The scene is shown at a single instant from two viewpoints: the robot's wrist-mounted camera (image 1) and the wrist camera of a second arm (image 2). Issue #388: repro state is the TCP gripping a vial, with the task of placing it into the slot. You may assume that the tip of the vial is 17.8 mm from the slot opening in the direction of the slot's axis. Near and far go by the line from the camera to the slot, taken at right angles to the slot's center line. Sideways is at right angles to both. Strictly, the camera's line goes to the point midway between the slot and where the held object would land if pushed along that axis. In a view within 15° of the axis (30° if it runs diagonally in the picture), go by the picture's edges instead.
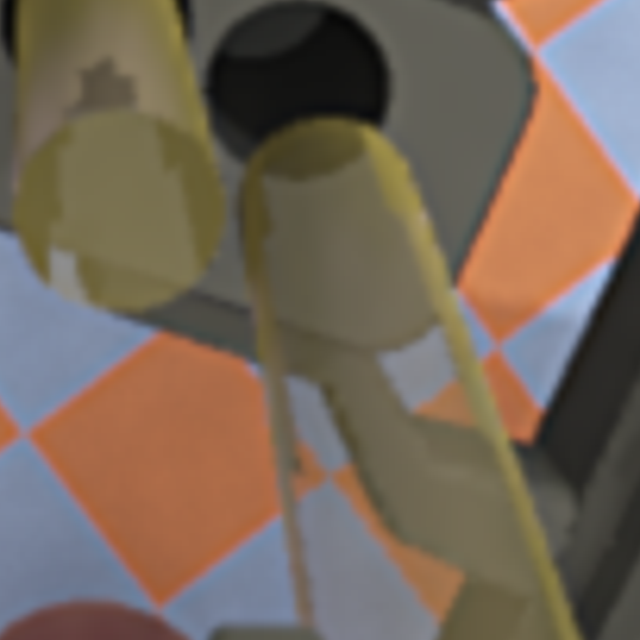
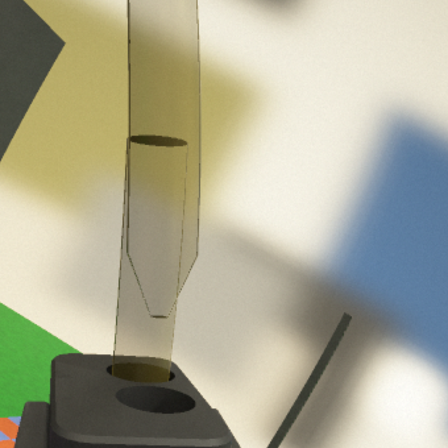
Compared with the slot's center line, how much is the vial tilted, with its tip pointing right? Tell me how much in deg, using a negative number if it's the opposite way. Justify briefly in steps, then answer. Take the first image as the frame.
Tip at [313, 154]
50 mm back along its center line: [373, 388]
If it were straight, that would be at [397, 371]
The difference has a component of 28.2 px left
At about 15.03 px/mm, that's 28.2 / 15.03 = 1.9 mm
Its back end leans asin(1.9 / 50) = 2° that way, so its tip points right
=> 2
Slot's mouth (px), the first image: [297, 90]
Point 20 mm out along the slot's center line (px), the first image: [322, 151]
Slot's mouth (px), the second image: [155, 398]
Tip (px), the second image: [159, 316]
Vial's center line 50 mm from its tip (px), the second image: [164, 78]
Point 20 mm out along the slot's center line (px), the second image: [165, 306]
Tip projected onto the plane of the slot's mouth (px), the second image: [150, 398]
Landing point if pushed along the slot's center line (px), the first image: [291, 99]
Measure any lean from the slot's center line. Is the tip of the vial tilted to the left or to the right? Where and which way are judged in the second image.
The tip is tilted to the right.
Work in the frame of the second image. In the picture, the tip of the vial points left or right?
right
